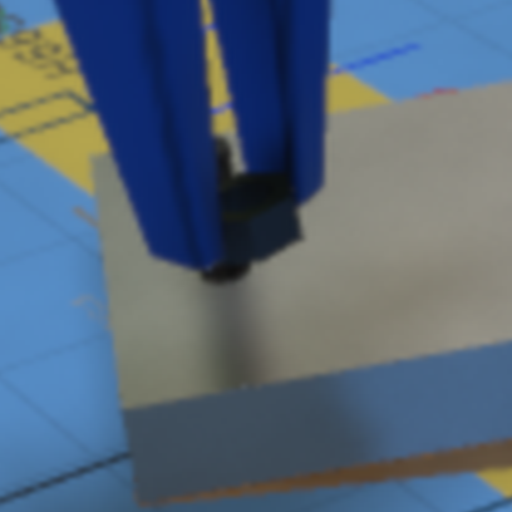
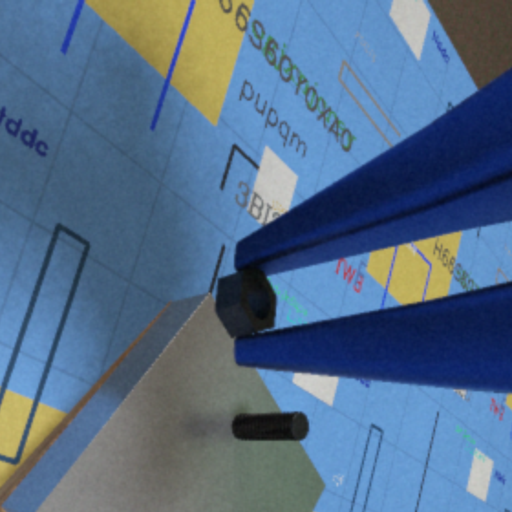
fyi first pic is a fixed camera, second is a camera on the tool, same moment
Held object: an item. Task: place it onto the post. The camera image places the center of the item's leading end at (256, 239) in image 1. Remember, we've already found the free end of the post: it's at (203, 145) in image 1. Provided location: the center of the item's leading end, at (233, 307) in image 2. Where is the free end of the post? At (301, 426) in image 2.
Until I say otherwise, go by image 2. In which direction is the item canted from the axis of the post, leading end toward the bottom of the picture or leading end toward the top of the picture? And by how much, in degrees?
4 degrees down
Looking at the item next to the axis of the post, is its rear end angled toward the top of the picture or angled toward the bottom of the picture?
up
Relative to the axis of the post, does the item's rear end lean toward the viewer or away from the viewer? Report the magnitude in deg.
5 degrees away
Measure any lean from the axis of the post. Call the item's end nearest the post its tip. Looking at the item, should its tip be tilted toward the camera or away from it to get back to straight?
away
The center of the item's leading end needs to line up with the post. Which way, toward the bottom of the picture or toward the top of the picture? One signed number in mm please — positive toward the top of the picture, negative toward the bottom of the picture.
-29.7
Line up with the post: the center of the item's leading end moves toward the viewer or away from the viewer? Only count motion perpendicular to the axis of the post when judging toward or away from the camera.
away
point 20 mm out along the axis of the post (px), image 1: (181, 21)
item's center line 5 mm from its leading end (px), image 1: (247, 208)
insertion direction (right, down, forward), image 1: [0.17, 0.87, 0.47]
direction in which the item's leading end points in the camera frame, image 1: [0.27, 0.84, 0.46]
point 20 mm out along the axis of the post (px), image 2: (372, 425)
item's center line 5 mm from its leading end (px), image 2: (252, 301)
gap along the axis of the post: 5.1 mm
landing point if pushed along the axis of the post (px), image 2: (216, 310)
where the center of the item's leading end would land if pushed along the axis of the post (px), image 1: (262, 272)
